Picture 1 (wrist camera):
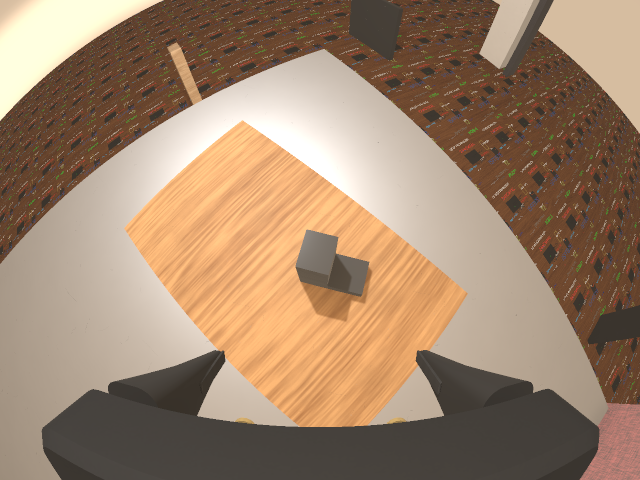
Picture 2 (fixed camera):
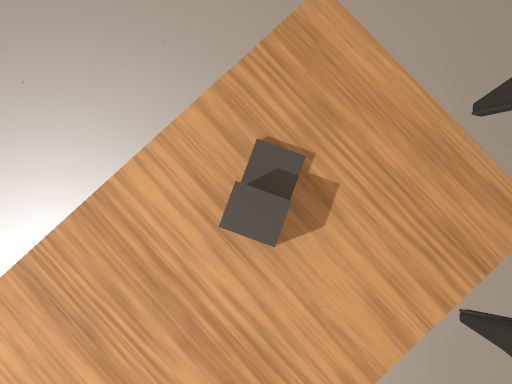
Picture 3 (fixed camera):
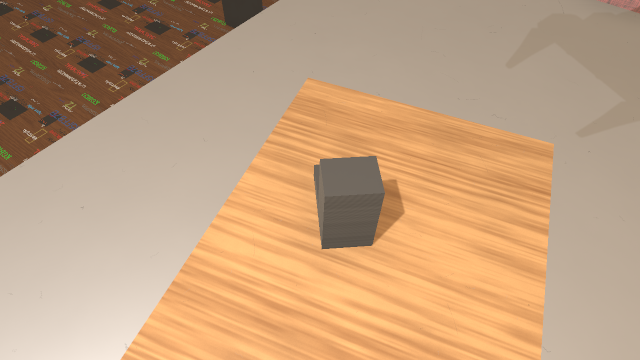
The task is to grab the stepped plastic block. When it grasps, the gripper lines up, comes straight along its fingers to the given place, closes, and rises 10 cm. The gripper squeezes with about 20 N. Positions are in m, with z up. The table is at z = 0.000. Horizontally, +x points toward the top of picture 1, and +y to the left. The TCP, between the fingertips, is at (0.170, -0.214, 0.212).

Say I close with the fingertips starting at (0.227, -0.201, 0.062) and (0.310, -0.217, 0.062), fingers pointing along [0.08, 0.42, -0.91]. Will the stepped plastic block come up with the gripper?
Yes.
